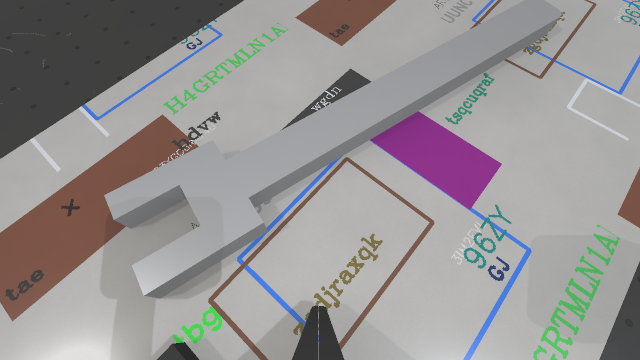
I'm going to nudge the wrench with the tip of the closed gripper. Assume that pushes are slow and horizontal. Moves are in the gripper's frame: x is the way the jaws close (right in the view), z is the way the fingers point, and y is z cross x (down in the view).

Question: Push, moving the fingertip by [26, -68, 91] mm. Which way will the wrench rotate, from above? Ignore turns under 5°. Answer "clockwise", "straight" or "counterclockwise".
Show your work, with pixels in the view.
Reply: The push goes from [318, 309] to [367, 91].
In the view, it goes mostly up.
The center of mass is at [360, 116].
The push's line passes through the center of mass.
Pushing up, through the center of mass, slides it with almost no turn.
Answer: straight
